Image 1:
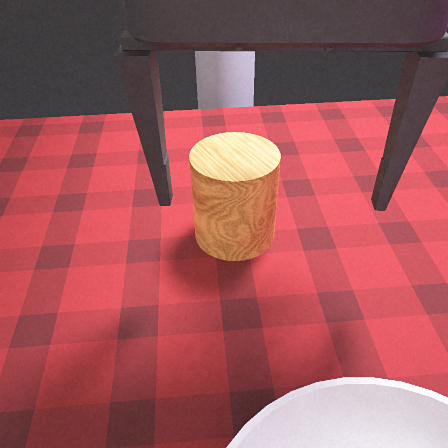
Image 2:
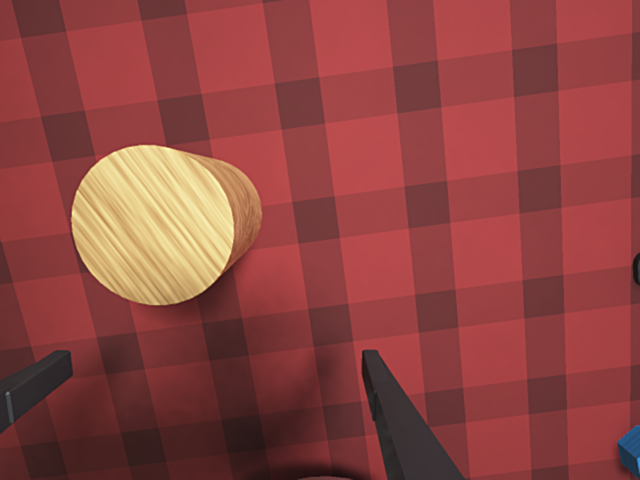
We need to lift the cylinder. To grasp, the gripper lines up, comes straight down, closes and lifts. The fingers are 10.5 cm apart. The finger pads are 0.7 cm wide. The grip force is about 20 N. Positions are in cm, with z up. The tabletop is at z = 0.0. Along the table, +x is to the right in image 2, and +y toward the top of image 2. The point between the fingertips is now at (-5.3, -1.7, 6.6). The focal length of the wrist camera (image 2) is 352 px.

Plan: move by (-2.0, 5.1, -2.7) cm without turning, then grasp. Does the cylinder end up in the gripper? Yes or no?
Yes
